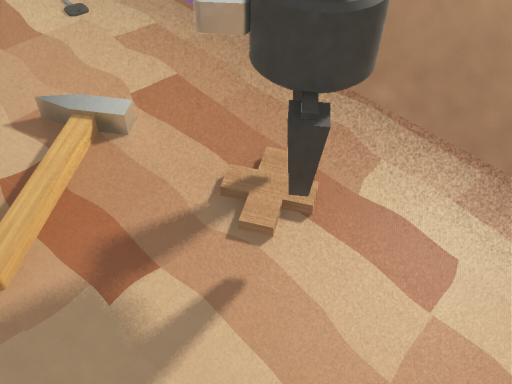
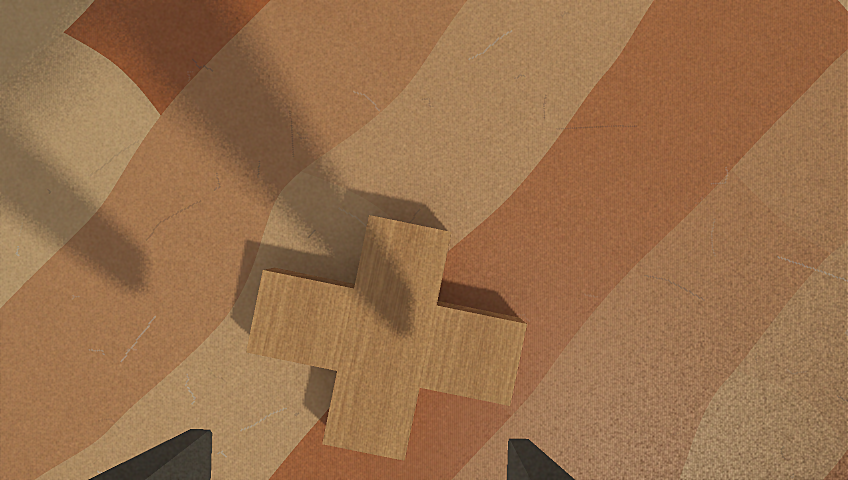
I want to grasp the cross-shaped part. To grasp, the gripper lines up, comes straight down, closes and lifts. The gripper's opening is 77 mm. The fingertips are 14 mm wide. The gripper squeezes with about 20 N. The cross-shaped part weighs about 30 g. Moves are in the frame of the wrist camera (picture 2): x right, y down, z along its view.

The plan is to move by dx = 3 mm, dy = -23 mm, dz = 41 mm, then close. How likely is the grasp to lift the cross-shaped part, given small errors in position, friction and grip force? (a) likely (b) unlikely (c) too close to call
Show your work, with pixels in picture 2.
Open fingertips: [278, 331] and [494, 337]
Their height above the table: 7 mm
Way in: a finger hits the cross-shaped part at [497, 324].
Answer: b

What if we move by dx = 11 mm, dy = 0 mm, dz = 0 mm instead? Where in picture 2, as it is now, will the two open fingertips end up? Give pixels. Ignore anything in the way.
[255, 455] and [550, 463]

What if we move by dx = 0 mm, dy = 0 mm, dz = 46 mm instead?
[273, 392] and [482, 398]

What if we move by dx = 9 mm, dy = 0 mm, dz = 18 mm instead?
[270, 424] and [523, 432]
